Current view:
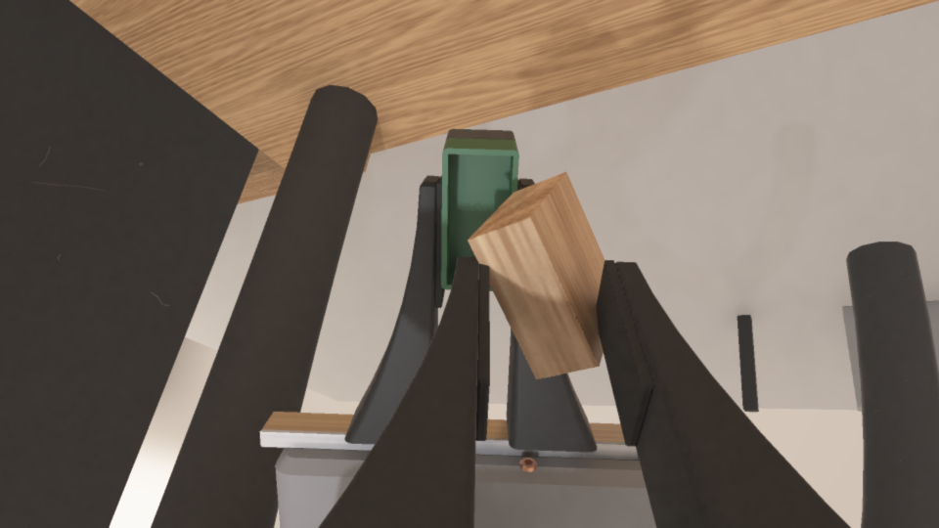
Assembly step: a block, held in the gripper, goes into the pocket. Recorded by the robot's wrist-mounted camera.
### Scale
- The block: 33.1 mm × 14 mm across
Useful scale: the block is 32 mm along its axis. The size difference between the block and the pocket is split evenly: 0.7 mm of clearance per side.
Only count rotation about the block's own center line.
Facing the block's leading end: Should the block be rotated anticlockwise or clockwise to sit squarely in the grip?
anticlockwise
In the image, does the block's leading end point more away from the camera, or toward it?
away
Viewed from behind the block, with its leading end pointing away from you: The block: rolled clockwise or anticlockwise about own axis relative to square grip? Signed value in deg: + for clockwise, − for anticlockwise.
-29
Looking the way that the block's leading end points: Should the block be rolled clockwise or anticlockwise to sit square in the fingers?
clockwise
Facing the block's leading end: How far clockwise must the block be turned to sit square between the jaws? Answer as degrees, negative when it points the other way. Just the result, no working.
-29
